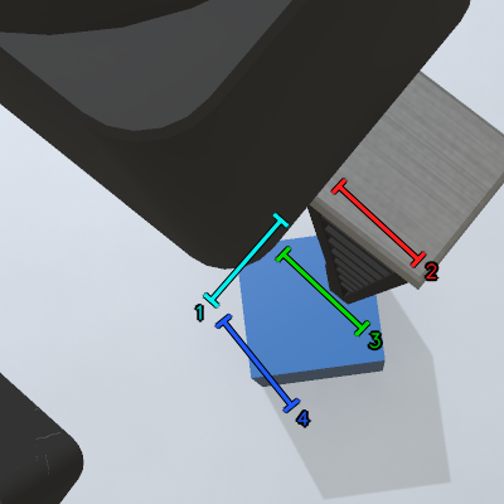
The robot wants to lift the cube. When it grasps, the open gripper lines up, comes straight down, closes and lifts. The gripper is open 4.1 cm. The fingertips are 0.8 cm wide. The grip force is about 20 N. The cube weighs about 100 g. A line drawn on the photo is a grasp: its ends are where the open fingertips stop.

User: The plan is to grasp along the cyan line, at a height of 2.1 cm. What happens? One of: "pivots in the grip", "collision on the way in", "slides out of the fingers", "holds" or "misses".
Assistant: slides out of the fingers
